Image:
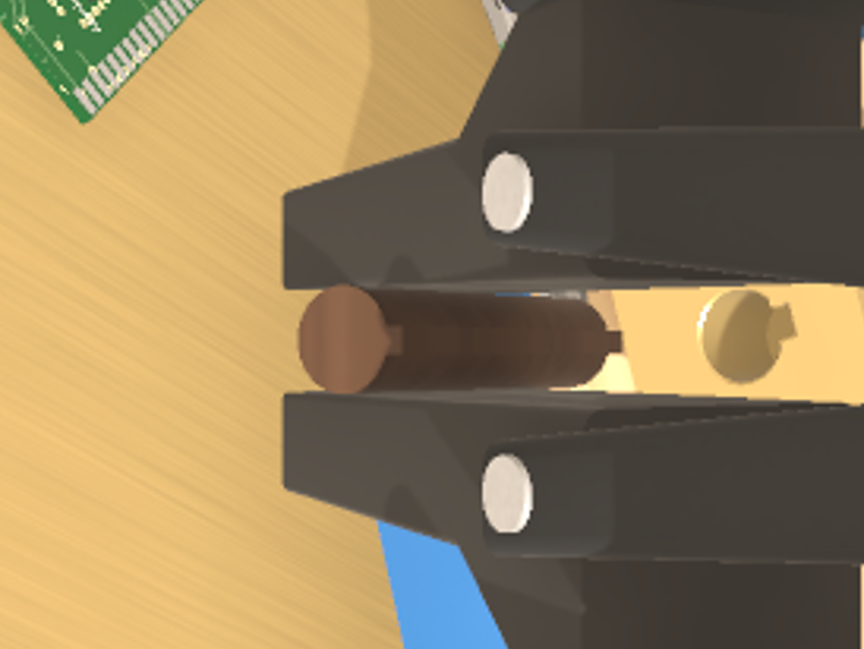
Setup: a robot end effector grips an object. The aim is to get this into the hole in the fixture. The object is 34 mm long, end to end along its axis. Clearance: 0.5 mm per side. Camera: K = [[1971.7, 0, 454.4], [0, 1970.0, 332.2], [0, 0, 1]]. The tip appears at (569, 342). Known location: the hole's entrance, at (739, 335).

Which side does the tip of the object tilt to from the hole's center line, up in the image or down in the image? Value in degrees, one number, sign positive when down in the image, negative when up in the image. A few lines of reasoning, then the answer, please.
Tip at (569, 342)
30 mm back along its center line: (372, 340)
If it were straight, that would be at (326, 344)
The difference has a component of 4.2 px up in the image
At about 13.88 px/mm, that's 4.2 / 13.88 = 0.3 mm
Its tail end leans asin(0.3 / 30) = 1° that way, so its tip points down in the image
So: 1
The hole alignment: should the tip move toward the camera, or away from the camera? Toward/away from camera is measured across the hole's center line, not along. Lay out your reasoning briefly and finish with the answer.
Tip at (569, 342), hole at (739, 335)
Gap along the axis ≈ 23.3 mm
Pushed straight in, it lands at (715, 341)
Its miss has a component of 24.2 px away from the camera
Scale that way ≈ 9.26 px/mm
Offset = 24.2 / 9.26 = 2.6 mm
So: toward
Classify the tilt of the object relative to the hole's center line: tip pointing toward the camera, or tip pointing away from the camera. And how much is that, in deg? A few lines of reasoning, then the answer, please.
If it were straight, the object would be seen about 36° from end-on
It's seen about 28° from end-on
Its tail end leans 36 - 28 = 8° toward the camera, so its tip points away from the camera
So: away, 8°
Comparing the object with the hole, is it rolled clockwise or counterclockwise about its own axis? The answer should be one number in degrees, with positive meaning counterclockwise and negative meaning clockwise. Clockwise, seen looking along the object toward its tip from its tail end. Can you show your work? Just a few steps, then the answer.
Across its tip, its midline runs from (568, 387) to (569, 298)
Matched to the hole, that would run from (580, 385) to (558, 300)
So it's rolled about 16° clockwise
So: -16
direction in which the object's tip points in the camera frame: [0.52, 0.01, 0.86]
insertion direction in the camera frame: [0.63, 0.00, 0.78]
